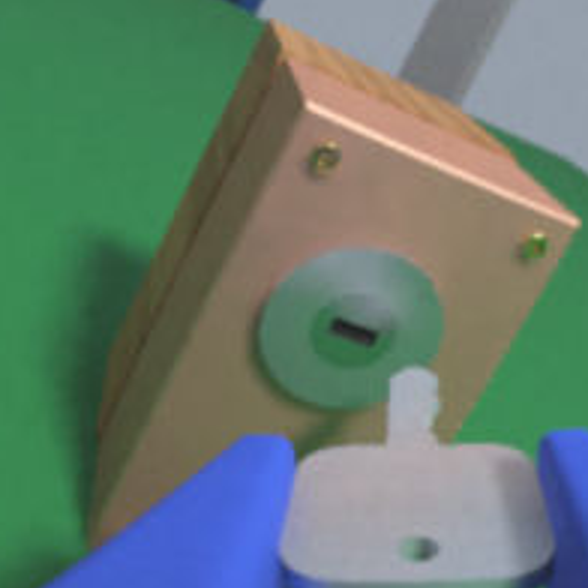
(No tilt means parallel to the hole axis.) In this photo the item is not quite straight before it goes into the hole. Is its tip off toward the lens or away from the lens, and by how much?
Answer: Away from the lens, 11°
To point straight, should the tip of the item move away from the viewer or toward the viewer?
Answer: toward
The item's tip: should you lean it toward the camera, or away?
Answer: toward
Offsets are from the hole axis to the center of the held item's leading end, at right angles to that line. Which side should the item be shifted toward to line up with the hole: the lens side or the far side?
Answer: the lens side
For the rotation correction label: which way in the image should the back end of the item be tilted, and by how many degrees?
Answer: Right, 10°
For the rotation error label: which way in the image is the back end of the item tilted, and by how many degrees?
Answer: Left, 10°
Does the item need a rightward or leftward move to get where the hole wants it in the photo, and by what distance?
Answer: Leftward, 5.5 mm
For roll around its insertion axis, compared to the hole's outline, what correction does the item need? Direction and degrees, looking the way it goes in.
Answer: Clockwise 28°
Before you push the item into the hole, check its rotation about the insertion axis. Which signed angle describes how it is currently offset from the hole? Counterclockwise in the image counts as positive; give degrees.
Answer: +28°
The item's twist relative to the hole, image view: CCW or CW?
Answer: CCW
